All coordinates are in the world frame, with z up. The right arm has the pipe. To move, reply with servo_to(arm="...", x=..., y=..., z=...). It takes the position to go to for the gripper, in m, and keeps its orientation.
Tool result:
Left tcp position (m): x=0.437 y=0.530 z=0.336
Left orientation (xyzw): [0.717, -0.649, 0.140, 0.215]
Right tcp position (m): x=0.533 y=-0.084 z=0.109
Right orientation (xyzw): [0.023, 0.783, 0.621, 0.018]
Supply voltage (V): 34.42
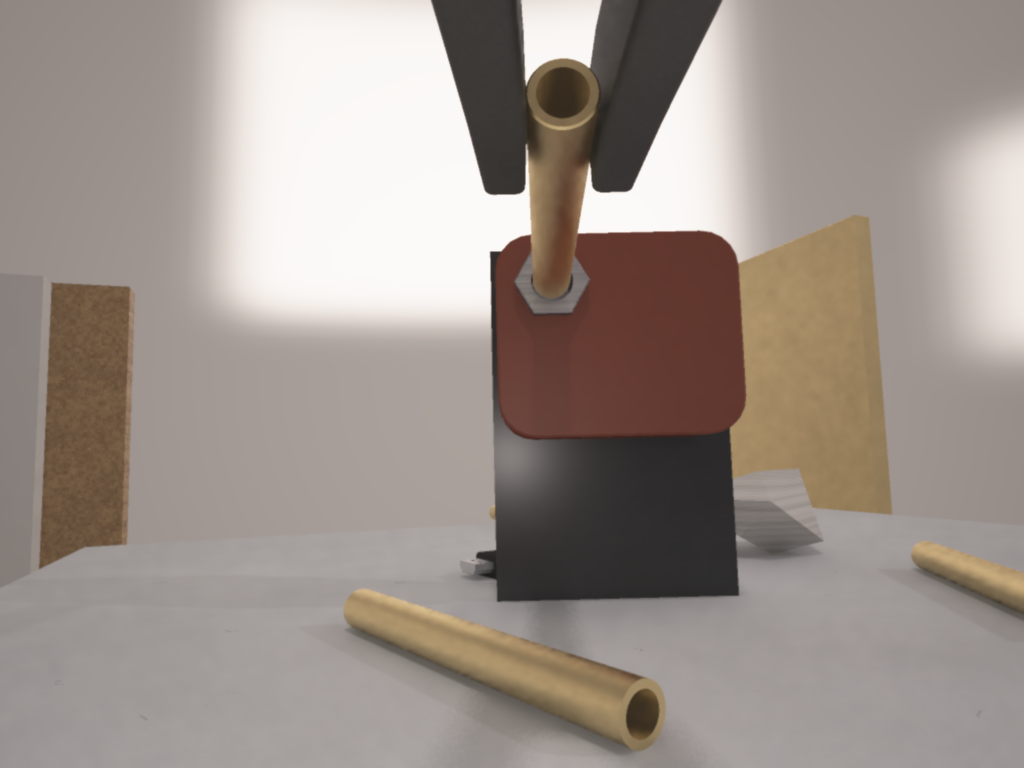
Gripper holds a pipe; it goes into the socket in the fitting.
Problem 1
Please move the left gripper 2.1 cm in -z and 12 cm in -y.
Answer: servo_to(arm="left", x=0.437, y=0.410, z=0.315)

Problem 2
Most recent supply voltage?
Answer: 34.42 V
